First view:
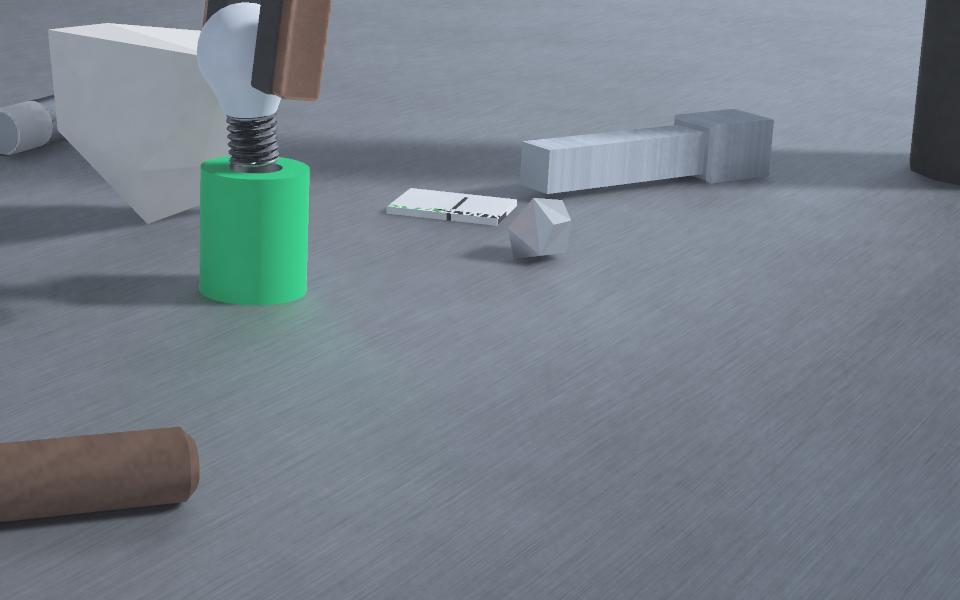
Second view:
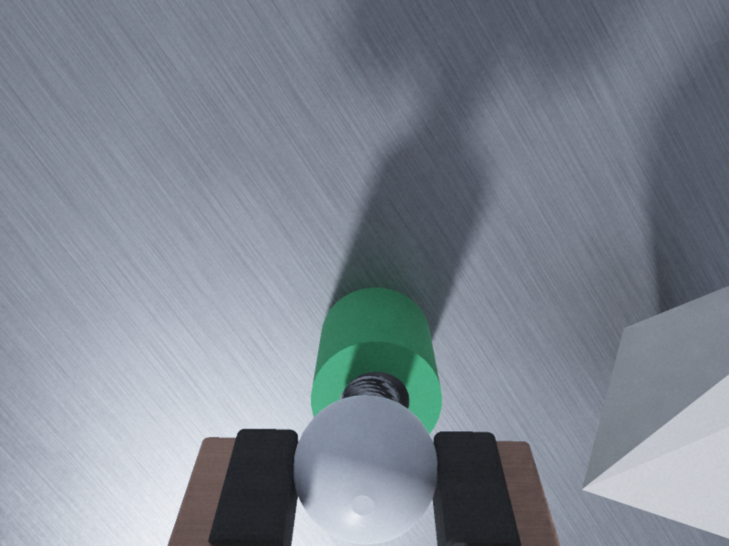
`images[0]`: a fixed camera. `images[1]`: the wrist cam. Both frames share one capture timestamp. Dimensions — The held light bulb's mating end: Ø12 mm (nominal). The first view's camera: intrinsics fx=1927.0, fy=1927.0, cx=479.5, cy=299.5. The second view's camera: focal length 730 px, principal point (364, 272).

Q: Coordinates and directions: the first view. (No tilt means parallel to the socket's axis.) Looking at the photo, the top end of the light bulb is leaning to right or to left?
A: left
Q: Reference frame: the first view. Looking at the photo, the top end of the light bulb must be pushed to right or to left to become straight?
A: right
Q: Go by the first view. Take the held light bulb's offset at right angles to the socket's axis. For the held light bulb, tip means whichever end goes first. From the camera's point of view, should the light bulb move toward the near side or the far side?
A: Toward the far side.
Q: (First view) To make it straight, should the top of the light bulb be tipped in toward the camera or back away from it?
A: It should be tipped 3.8 degrees back away from the camera.
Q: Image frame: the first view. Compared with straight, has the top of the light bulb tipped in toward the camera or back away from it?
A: It has tipped 3.8 degrees in toward the camera.
